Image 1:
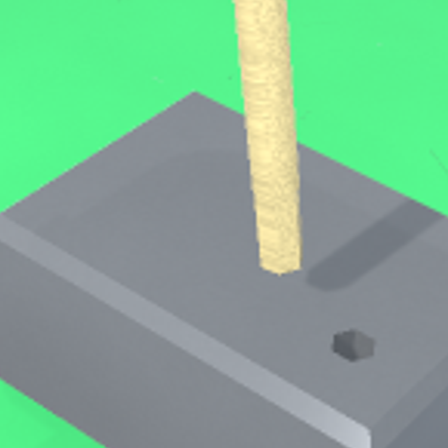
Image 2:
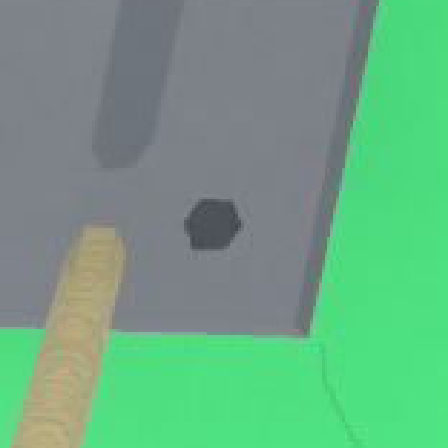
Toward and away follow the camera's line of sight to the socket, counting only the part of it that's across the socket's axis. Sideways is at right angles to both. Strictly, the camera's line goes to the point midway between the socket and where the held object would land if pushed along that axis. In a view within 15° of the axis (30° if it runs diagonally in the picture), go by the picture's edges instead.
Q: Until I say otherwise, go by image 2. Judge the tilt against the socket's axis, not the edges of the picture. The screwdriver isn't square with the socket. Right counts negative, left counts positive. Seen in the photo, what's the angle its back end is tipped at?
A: 9°
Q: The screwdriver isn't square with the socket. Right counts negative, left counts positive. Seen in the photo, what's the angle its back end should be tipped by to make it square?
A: -9°
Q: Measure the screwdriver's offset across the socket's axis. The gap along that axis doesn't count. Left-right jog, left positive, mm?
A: -9.8 mm
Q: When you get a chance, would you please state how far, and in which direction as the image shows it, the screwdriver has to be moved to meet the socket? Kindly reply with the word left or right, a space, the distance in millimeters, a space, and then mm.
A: right 9.8 mm
